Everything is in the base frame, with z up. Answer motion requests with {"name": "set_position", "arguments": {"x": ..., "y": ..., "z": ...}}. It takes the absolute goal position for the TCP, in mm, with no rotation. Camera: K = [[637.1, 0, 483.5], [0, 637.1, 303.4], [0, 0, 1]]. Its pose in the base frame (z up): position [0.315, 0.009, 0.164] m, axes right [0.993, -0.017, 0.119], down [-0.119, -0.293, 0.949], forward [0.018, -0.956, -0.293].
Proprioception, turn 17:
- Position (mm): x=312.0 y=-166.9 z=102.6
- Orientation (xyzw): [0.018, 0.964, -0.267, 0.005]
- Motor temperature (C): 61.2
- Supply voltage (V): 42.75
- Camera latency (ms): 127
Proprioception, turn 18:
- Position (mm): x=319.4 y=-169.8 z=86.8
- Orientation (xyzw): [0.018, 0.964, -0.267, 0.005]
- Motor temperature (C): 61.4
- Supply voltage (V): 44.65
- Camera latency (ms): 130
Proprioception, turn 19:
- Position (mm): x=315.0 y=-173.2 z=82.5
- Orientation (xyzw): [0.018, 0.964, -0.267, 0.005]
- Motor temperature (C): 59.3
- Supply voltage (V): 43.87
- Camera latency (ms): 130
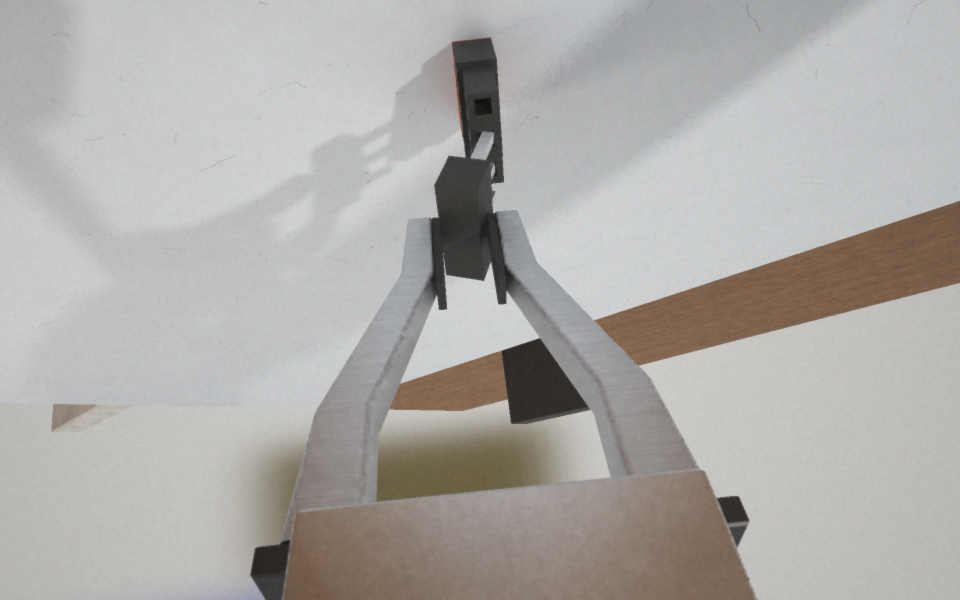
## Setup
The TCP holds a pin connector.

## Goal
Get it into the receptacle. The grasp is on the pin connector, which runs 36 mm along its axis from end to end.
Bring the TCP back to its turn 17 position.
{"name": "set_position", "arguments": {"x": 312.0, "y": -166.9, "z": 102.6}}
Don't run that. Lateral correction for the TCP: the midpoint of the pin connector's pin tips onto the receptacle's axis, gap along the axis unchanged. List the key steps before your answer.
Now at x=315.0 y=-173.2 z=82.5
Move by x=0.0 y=5.3 z=-3.2
x: 315.0 + 0.0 = 315.0
y: -173.2 + 5.3 = -167.9
z: 82.5 - 3.2 = 79.3
Final answer: {"name": "set_position", "arguments": {"x": 315.0, "y": -167.9, "z": 79.3}}
